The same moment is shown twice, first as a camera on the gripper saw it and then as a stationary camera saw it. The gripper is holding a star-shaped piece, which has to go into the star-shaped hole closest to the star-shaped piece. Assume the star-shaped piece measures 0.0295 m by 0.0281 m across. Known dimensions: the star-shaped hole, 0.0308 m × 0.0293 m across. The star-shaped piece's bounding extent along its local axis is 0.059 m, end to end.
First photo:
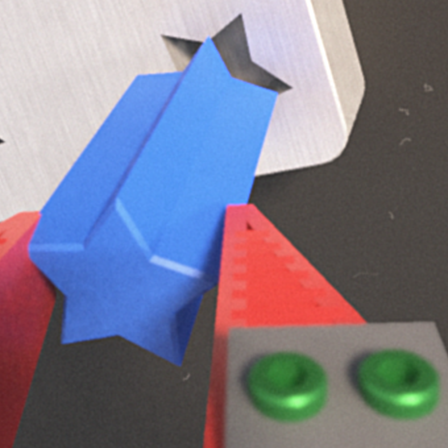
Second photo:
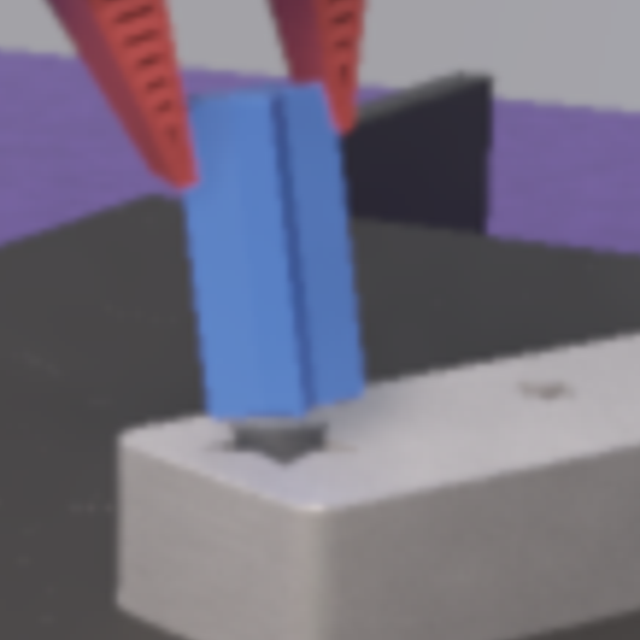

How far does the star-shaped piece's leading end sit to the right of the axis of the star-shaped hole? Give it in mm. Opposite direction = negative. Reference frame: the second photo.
-0.2
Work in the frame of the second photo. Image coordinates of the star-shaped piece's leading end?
[281, 406]
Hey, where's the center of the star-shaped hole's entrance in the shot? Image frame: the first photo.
[219, 81]
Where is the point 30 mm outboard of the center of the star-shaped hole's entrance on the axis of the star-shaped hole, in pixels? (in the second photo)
[285, 284]
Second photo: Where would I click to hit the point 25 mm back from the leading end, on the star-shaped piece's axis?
[266, 274]
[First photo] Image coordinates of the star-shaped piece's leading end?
[206, 103]
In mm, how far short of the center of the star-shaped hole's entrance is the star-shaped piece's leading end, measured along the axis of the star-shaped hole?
6.0 mm
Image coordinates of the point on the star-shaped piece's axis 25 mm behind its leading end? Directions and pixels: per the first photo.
[177, 165]
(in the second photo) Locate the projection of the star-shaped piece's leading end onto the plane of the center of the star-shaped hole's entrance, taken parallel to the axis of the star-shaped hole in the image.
[280, 437]
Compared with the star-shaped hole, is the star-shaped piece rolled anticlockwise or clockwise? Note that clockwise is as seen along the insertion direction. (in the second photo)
anticlockwise
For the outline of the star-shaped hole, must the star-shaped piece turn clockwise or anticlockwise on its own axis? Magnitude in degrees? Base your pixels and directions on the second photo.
13.1° clockwise
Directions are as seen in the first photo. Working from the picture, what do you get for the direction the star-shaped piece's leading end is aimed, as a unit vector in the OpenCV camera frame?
[0.19, -0.43, 0.88]
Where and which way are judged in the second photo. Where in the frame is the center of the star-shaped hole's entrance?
[281, 442]
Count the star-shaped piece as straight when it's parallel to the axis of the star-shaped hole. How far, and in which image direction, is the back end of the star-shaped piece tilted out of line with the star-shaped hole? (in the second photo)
7.5° to the left
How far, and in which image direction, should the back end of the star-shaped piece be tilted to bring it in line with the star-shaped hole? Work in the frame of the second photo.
7.5° to the right
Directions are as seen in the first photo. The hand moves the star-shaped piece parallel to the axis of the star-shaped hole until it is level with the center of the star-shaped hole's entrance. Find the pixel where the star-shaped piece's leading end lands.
[214, 93]
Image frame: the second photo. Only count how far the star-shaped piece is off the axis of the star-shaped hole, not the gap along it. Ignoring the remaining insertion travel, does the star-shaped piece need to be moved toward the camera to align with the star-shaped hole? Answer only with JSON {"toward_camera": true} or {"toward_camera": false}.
{"toward_camera": true}
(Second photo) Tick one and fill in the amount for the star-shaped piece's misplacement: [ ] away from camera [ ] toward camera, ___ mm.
Away from camera, 3.1 mm
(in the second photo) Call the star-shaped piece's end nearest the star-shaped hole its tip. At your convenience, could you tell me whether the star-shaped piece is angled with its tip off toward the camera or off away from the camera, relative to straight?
Toward
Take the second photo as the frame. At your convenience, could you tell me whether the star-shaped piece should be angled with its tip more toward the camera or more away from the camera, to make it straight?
Away
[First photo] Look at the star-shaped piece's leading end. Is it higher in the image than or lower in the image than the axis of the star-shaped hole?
lower
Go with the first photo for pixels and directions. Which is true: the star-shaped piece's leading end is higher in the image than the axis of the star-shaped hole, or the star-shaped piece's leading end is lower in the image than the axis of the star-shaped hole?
lower
